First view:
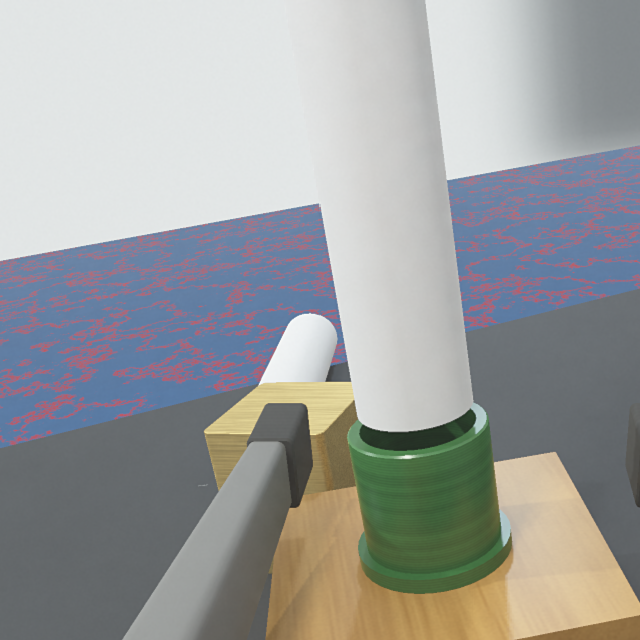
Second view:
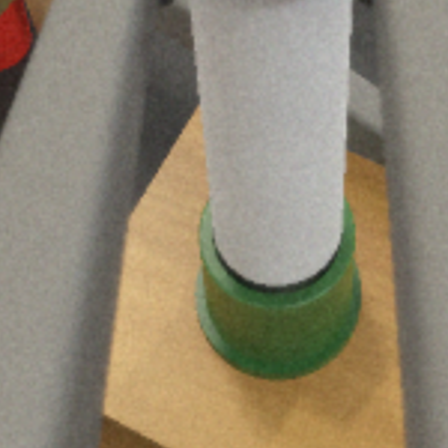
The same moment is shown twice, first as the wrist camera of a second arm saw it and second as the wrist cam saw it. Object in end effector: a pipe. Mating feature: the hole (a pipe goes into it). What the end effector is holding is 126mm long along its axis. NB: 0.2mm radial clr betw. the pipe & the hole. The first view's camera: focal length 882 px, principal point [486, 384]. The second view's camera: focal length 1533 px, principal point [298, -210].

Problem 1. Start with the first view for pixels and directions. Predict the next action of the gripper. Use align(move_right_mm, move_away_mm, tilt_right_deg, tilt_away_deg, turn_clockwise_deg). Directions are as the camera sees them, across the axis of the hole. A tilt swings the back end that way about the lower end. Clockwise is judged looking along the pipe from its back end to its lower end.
align(-0.1, -0.2, 0, 0, 0)
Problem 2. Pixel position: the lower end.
[415, 406]
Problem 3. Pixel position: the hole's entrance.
[417, 424]
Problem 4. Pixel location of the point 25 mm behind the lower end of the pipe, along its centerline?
[397, 288]
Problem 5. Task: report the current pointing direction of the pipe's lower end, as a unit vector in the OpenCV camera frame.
[0.10, 0.92, 0.38]
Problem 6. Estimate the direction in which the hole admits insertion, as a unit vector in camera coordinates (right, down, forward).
[0.11, 0.92, 0.37]
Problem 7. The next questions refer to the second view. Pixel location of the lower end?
[277, 222]
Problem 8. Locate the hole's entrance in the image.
[277, 231]
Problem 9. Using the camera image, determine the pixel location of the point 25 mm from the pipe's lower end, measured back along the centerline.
[275, 158]
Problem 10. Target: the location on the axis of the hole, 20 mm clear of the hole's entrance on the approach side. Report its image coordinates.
[275, 181]
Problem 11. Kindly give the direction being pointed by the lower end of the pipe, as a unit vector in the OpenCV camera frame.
[0.00, 0.65, 0.76]
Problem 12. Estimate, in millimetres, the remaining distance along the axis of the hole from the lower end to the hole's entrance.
3.9 mm
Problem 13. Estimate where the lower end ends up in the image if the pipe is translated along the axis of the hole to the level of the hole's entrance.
[277, 232]
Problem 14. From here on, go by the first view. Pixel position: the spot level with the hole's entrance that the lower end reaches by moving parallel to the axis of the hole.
[417, 423]
